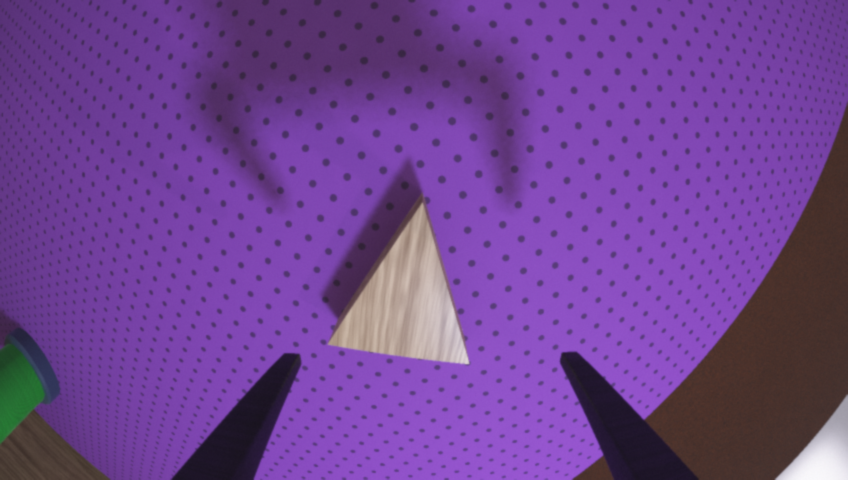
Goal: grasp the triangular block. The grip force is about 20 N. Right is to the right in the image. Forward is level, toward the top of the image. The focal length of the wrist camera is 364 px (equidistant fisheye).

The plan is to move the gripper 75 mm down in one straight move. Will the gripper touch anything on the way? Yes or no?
Yes

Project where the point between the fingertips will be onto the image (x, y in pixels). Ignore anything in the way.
[428, 277]

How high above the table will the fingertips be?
-9 mm

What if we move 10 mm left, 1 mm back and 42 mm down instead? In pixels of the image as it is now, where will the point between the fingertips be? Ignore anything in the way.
[406, 309]

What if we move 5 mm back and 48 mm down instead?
[429, 310]

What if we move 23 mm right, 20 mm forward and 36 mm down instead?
[484, 269]

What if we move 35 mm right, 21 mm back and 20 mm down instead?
[510, 371]
